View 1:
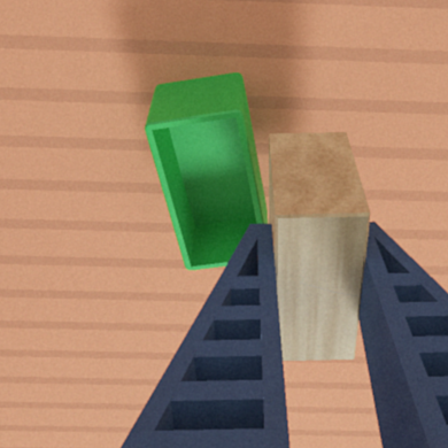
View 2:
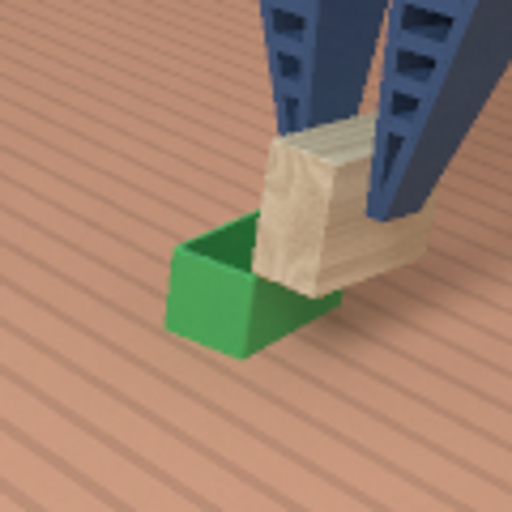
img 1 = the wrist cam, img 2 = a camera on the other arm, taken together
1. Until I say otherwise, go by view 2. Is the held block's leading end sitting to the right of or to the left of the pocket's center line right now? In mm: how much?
Right, 17 mm

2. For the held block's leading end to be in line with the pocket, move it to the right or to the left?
Left

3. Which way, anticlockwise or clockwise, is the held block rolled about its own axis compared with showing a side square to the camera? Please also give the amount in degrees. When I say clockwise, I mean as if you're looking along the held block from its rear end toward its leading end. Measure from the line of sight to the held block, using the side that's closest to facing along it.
Clockwise, 34.7 degrees

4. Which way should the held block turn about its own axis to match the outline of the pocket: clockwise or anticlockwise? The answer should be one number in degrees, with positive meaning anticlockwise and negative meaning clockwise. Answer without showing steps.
8.1

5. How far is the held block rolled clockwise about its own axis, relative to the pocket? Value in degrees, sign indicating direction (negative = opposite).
8.1

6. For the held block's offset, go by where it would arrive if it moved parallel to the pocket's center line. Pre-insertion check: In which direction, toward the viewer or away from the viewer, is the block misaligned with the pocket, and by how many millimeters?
Toward the viewer, 14 mm

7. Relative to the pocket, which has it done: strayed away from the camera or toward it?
toward
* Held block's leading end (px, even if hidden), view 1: [304, 203]
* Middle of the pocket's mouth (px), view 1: [211, 198]
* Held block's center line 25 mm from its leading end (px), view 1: [316, 279]
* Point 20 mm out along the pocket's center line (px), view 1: [207, 256]
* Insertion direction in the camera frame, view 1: [-0.01, -0.53, 0.85]
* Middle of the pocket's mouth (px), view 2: [266, 236]
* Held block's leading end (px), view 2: [339, 265]
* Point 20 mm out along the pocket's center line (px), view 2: [279, 150]
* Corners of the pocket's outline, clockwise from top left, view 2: [180, 247], [280, 202], [347, 225], [251, 274]
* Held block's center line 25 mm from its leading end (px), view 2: [359, 153]
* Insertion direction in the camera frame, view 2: [-0.08, 0.83, 0.54]
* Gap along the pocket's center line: 1 mm
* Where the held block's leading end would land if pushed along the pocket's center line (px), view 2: [338, 270]
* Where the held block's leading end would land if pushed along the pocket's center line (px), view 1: [304, 200]
